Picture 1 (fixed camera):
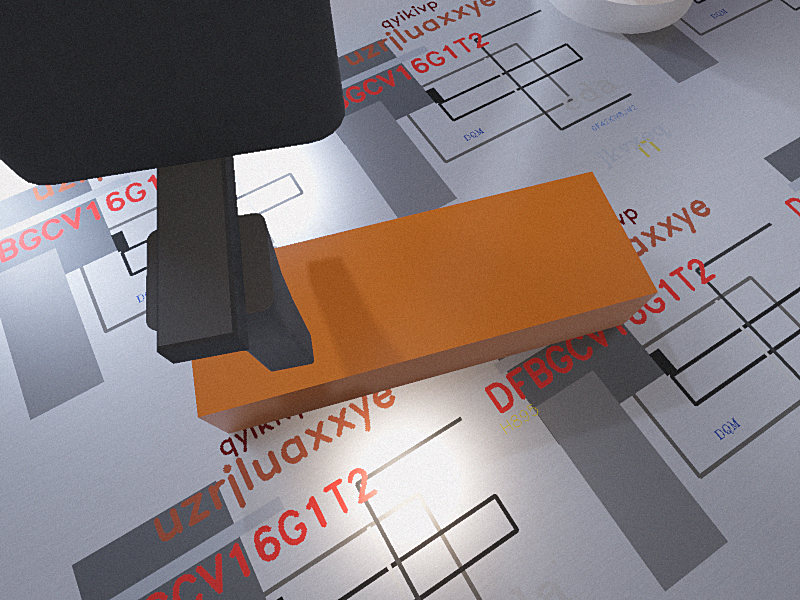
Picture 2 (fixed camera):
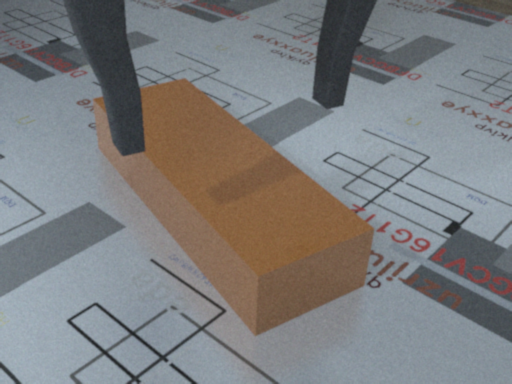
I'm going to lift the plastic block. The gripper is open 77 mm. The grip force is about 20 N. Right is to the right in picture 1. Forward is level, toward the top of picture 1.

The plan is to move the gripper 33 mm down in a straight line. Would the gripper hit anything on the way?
No
